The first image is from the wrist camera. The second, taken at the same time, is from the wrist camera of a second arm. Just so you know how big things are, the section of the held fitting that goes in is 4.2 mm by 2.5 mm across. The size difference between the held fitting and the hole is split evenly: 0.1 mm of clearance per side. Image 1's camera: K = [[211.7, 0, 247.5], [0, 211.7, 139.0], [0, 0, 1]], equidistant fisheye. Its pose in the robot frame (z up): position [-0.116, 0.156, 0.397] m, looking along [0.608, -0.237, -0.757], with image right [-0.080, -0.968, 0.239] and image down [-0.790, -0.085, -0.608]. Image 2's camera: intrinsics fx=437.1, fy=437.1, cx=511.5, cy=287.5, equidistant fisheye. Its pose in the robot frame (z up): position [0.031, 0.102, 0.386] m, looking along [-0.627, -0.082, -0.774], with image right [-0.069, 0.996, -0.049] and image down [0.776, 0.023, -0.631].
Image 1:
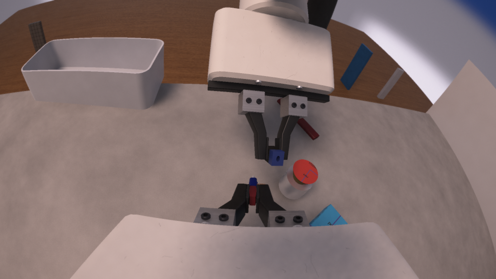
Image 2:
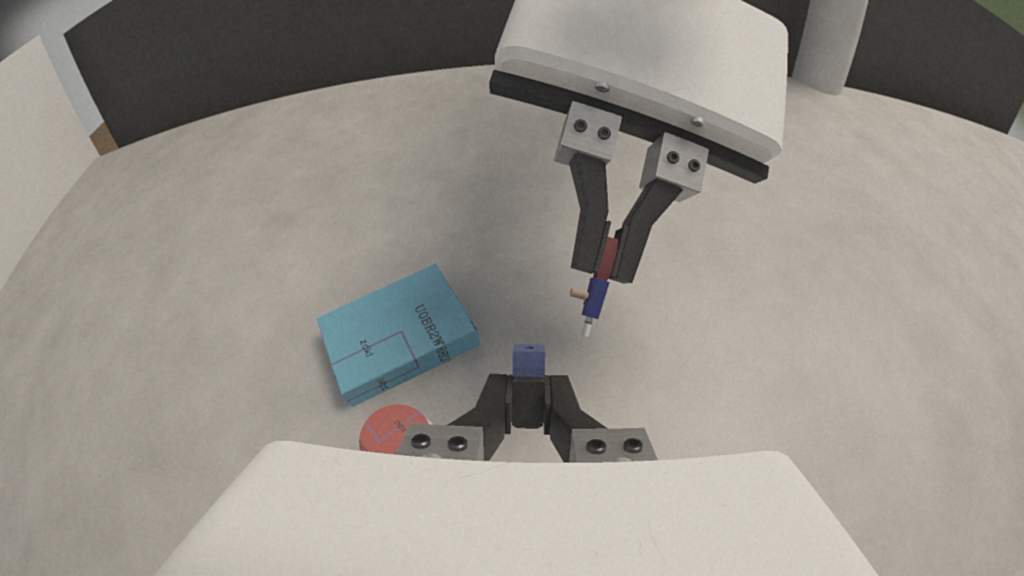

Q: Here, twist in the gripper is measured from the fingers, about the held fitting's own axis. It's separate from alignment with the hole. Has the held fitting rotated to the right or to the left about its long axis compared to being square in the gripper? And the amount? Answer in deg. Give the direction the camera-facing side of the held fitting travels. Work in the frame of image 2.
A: Can't tell exactly from this view: probably between 30° left and 7° right. A closer look or another angle would help.

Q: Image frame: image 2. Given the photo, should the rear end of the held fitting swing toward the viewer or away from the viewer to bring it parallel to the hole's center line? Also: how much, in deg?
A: 6° toward

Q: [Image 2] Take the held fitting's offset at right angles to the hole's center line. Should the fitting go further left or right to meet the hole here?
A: left

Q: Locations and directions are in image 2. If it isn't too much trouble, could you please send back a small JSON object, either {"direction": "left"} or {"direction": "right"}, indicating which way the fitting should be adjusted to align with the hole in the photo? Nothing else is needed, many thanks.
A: {"direction": "left"}

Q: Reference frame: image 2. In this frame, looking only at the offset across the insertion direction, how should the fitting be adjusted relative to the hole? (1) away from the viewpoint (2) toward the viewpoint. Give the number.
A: 2

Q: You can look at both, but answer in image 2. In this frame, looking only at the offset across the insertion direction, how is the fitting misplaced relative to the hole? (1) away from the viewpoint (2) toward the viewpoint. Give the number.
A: 1

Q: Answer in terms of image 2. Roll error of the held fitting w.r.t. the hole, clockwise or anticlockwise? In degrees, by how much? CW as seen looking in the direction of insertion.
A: Can't tell exactly from this view: somewhere between 26° clockwise and 11° anticlockwise. I'd look again from closer, or from another side.

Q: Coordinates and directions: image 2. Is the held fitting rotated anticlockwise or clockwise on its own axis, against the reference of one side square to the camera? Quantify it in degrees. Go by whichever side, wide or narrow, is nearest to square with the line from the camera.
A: Unclear from this view: somewhere between 10° clockwise and 26° anticlockwise. I'd look again from closer, or from another side.

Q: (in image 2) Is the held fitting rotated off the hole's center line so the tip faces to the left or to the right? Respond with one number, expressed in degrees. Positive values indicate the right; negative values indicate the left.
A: -14

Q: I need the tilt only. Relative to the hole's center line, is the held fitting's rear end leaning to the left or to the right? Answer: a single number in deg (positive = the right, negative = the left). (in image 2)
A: 14

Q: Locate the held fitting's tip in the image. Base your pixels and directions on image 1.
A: (253, 178)

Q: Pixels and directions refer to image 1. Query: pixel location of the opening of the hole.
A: (278, 158)

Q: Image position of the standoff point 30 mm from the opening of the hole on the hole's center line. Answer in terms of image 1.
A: (295, 171)

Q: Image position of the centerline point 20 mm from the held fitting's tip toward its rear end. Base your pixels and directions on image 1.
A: (252, 190)

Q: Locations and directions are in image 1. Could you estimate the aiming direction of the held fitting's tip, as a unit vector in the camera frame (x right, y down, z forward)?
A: [0.04, -0.24, 0.97]

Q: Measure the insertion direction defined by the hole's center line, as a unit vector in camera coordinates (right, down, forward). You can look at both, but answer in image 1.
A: [-0.23, -0.17, 0.96]

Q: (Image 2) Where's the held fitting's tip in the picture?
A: (584, 335)

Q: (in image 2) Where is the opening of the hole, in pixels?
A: (529, 347)

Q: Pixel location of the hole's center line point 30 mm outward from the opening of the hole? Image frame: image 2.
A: (530, 244)

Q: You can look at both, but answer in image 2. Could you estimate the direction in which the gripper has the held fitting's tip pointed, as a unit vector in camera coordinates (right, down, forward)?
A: [-0.27, 0.96, -0.01]

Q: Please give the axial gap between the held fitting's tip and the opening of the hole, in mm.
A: 1.2

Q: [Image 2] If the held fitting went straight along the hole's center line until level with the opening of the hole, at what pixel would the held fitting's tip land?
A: (584, 339)

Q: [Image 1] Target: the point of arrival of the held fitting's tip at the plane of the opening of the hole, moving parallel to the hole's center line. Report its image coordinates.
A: (252, 177)

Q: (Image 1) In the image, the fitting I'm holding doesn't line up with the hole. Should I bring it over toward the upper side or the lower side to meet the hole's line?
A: upper

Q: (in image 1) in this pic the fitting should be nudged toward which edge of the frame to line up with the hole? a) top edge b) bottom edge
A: a

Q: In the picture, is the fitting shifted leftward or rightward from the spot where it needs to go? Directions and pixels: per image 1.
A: It's shifted leftward.
